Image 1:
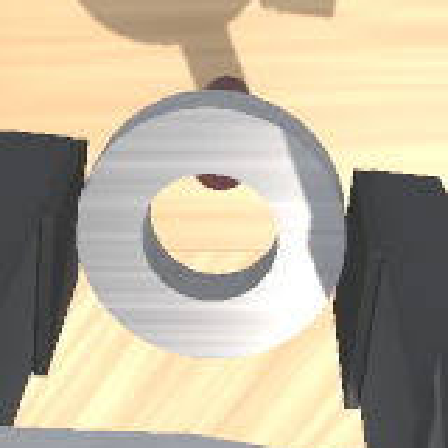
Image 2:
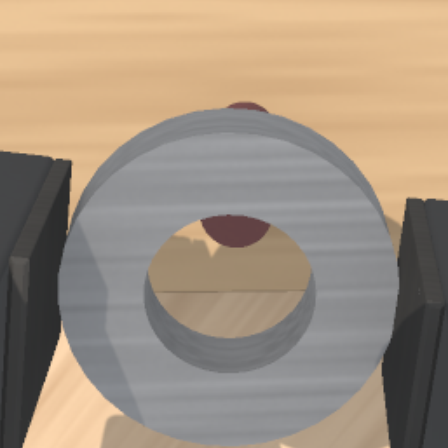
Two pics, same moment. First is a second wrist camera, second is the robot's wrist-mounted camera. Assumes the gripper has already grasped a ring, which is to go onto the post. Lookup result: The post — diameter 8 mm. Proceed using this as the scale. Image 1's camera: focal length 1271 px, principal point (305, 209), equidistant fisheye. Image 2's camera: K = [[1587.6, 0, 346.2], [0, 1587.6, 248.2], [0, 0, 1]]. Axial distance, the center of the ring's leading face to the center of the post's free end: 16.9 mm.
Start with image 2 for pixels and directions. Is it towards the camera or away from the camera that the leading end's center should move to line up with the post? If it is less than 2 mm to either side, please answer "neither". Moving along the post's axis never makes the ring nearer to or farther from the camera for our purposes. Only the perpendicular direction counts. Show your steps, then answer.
Image 2: leading end at (229, 263), post at (236, 214)
Image 1: leading end at (215, 213), post at (220, 163)
Let g be the gap along the axis, d the offset away from image 2's camera, and s the offset to the right in image 2
s ≈ -0.1 mm
In image 2 it looks 5.0 mm out along the axis: 0.34 g + 0.94 d = 5.0
In image 1 it looks 6.4 mm out along the axis: 0.33 g - 0.94 d = 6.4
Solving: g = 17.0 mm, d = -0.8 mm
=> neither
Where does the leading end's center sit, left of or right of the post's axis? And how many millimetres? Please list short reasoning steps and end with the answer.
Leading end at (229, 263), post at (236, 214)
Gap along the axis ≈ 16.9 mm
Pushed straight on, it lands at (236, 207)
Its miss has a component of 0.8 px left
Scale that way ≈ 9.02 px/mm
Offset = 0.8 / 9.02 = 0.1 mm
=> 0.1 mm left
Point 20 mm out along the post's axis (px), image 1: (214, 216)
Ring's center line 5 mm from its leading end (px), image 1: (212, 228)
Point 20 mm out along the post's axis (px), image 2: (228, 282)
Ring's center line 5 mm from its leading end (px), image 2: (230, 282)
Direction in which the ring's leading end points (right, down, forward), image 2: [-0.07, -0.37, 0.93]
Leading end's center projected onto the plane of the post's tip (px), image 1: (220, 169)
